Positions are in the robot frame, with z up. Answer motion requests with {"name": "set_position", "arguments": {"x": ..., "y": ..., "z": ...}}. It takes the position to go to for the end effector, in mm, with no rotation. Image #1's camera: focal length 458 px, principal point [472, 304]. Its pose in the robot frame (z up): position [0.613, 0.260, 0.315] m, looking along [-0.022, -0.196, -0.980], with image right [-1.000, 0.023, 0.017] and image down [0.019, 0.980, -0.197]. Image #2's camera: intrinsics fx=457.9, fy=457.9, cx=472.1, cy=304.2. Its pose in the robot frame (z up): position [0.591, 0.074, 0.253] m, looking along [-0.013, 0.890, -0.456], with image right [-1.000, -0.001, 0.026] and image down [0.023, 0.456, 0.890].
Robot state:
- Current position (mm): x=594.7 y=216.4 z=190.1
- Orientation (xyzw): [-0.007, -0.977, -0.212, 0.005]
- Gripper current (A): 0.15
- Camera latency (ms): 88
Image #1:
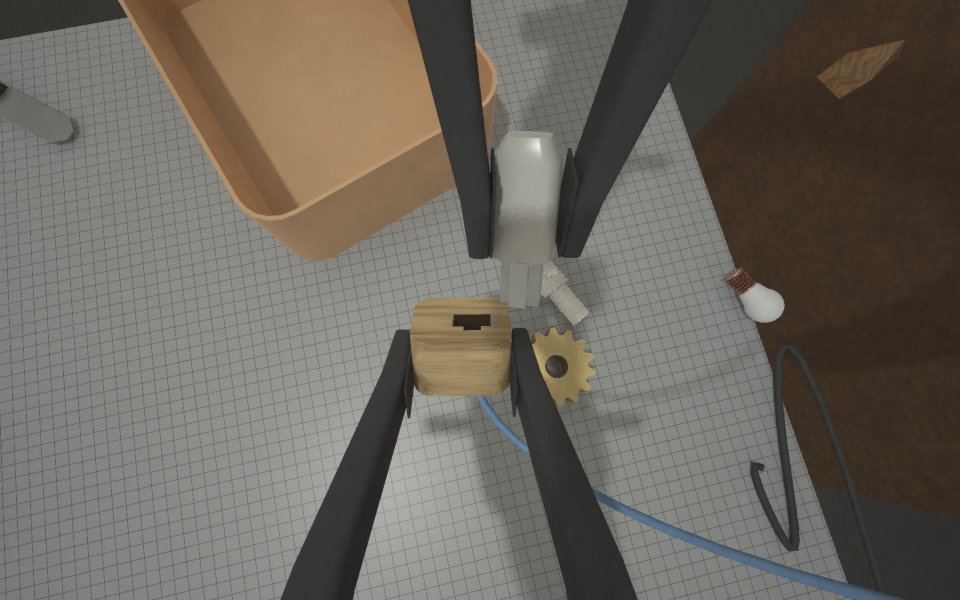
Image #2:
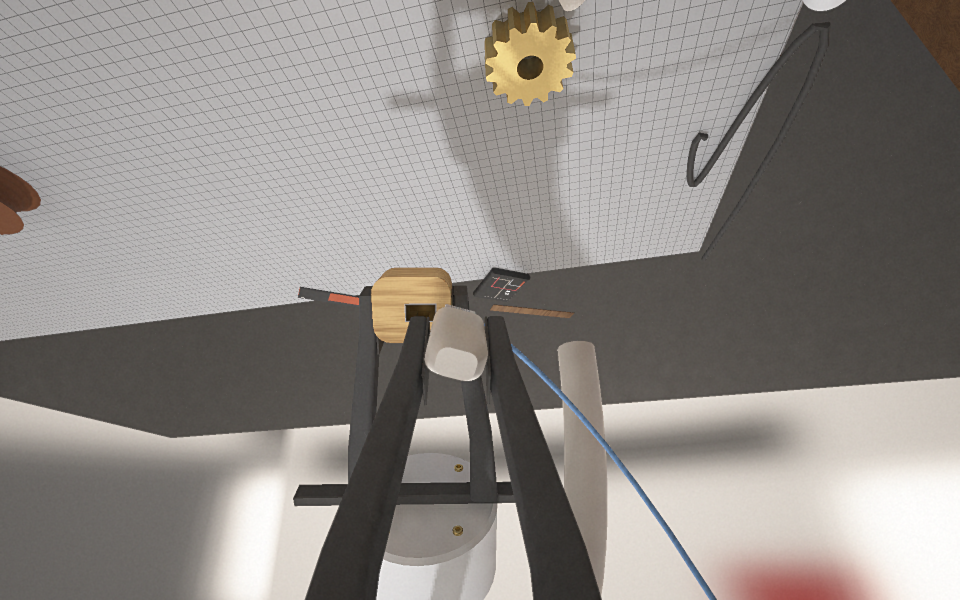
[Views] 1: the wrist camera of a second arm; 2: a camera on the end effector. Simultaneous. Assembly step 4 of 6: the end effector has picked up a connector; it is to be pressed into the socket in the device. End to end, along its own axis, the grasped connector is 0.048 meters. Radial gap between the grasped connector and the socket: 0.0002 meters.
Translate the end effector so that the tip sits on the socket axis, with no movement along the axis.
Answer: {"name": "set_position", "arguments": {"x": 609.6, "y": 216.7, "z": 190.5}}

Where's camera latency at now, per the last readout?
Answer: 88 ms

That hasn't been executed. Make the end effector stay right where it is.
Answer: {"name": "set_position", "arguments": {"x": 594.7, "y": 216.4, "z": 190.1}}
